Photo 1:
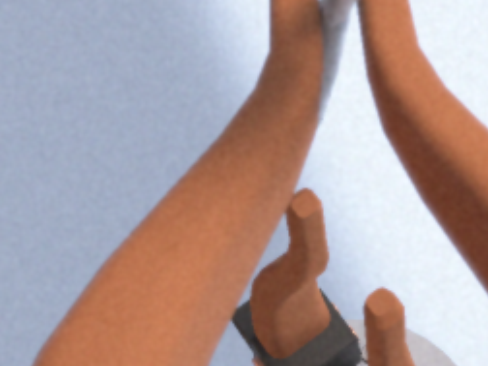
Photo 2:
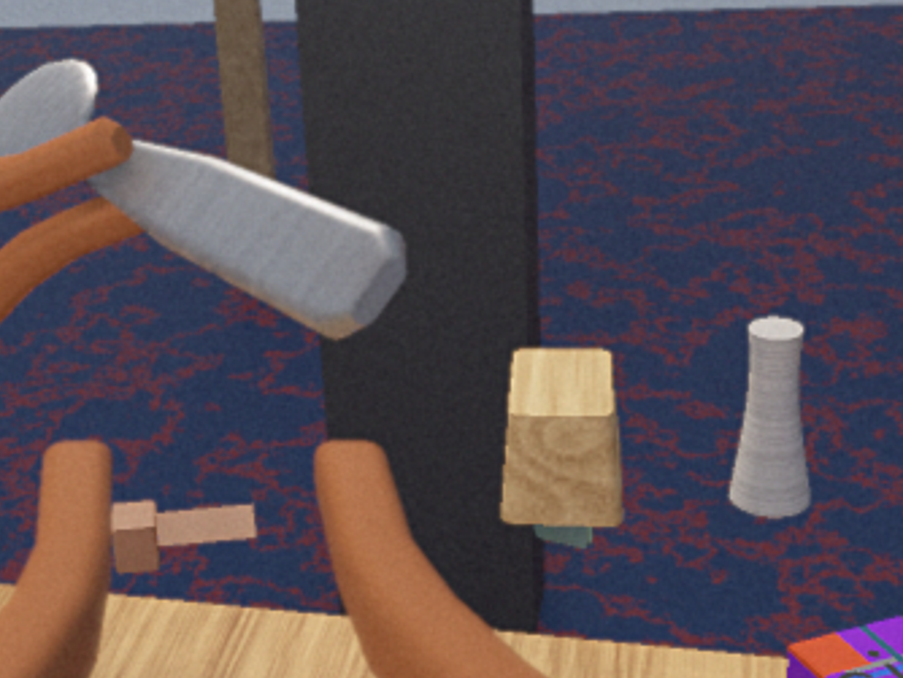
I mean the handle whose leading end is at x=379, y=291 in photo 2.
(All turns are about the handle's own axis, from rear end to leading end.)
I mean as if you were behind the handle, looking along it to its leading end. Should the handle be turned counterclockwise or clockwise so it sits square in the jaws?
Counterclockwise
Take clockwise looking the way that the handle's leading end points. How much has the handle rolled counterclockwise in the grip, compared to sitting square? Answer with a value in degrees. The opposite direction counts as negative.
-14
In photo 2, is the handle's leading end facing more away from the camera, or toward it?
Toward
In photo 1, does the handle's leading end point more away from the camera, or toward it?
Away
